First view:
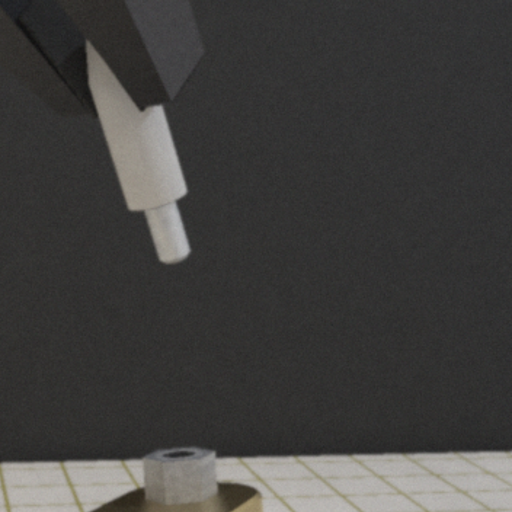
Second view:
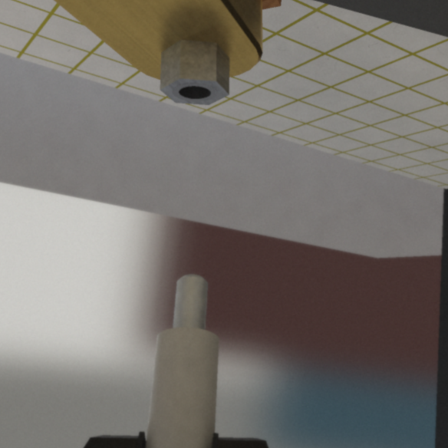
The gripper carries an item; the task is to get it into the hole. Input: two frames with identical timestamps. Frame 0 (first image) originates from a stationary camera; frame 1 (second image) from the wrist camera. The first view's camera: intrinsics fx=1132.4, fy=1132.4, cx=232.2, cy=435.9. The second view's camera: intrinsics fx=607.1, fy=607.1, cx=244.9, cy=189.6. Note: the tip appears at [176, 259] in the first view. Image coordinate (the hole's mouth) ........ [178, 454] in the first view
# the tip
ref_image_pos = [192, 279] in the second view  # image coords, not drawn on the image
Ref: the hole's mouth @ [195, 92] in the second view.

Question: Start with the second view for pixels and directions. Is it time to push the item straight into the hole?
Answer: No. Swing the item's back end 3° right and 19° to the far side, pivoting on its tip. Move the item 3 mm to the near side. Then slide it straight in.
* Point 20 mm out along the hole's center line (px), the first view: [170, 343]
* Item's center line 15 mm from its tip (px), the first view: [150, 176]
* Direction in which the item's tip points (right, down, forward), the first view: [0.26, 0.86, 0.43]
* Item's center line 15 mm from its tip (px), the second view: [186, 362]
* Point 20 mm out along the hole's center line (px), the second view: [192, 195]
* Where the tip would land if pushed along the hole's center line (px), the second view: [196, 98]
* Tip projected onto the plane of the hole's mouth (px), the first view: [189, 451]
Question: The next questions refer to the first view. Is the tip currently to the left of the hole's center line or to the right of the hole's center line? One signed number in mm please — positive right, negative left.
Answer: 2
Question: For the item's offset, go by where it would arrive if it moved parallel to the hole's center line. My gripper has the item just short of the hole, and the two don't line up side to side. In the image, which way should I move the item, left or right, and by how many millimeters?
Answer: Left, 2 mm
